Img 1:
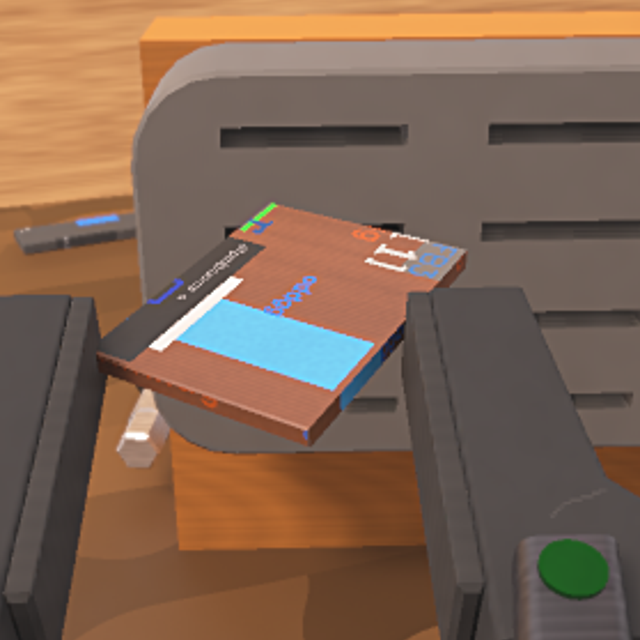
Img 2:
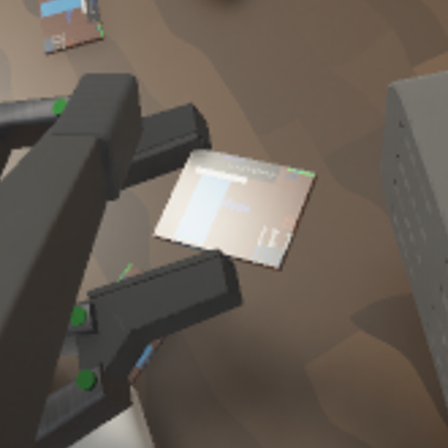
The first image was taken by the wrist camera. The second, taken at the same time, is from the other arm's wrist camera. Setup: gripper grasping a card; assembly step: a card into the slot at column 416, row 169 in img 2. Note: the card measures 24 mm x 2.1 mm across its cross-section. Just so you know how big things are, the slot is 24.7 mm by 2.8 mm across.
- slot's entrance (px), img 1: (314, 136)
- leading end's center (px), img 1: (364, 233)
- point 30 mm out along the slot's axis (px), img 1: (323, 206)
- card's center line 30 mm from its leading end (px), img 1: (204, 385)
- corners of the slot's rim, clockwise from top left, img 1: (219, 127), (408, 124), (407, 145), (220, 148)
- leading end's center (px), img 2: (299, 221)
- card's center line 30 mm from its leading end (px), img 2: (182, 193)
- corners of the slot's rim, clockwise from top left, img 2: (401, 120), (432, 214), (431, 219), (400, 127)
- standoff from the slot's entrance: 28 mm
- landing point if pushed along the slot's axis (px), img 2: (420, 194)
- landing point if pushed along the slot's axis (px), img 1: (348, 164)

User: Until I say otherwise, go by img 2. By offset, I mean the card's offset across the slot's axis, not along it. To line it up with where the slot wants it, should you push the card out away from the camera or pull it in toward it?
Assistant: Pull in

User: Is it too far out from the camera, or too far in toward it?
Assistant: Too far out from the camera, 1 mm.

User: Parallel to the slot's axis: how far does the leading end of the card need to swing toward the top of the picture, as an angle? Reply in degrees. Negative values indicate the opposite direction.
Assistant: 23.2

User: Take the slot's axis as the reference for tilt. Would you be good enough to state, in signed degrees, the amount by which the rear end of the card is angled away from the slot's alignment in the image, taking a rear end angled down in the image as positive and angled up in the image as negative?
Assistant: -23.2°

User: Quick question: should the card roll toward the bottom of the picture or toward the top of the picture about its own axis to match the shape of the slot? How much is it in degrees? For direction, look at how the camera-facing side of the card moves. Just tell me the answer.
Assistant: 0.0°

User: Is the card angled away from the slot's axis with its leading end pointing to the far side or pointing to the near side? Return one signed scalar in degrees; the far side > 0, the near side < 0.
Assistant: -26.2

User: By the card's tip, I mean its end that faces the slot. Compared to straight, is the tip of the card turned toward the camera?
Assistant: Yes

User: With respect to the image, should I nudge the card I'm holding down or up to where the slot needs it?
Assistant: up
